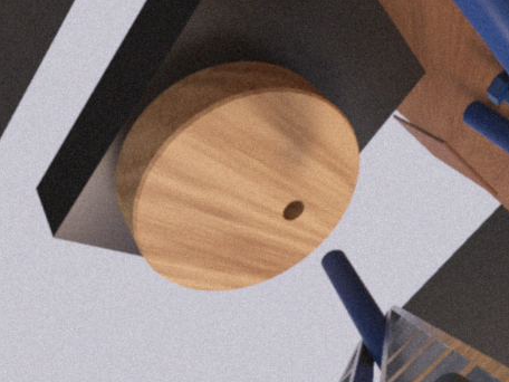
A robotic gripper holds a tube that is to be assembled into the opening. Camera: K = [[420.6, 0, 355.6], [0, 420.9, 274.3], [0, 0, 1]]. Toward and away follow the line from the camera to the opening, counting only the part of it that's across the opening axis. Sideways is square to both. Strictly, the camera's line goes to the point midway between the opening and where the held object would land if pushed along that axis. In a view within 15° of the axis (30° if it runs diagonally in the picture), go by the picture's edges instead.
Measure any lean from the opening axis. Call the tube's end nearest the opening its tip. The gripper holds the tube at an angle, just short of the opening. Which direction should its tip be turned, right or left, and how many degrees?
Left, 5.8 degrees
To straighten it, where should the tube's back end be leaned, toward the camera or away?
It should be leaned away from the camera.
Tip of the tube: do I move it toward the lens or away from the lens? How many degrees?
Toward the lens, 15.4°
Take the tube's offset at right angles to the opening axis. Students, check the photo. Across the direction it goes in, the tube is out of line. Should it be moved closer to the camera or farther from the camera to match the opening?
Farther
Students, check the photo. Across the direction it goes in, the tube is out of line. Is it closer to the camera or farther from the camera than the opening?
Closer
